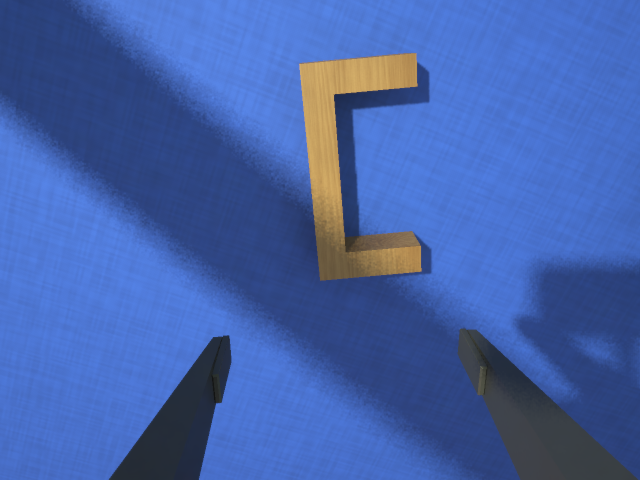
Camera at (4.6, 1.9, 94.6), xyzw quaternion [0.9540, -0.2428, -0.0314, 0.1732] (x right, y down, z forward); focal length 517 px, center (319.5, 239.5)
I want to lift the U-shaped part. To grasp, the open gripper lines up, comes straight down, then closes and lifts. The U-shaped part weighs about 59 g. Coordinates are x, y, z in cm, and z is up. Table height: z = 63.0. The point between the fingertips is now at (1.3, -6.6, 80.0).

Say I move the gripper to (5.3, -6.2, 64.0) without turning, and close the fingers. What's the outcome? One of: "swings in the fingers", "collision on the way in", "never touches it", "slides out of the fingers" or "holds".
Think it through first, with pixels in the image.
Open fingertips: (320, 171) and (443, 168)
Their height above the table: 1.0 cm
Way in: a finger hits the U-shaped part at (318, 185).
Answer: collision on the way in

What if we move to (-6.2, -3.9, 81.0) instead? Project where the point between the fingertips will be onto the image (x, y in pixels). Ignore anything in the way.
(92, 400)

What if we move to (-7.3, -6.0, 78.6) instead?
(129, 413)

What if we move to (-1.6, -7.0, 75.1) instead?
(280, 320)

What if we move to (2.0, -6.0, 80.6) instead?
(357, 331)

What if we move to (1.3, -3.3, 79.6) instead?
(296, 260)

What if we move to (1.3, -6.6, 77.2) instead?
(339, 304)
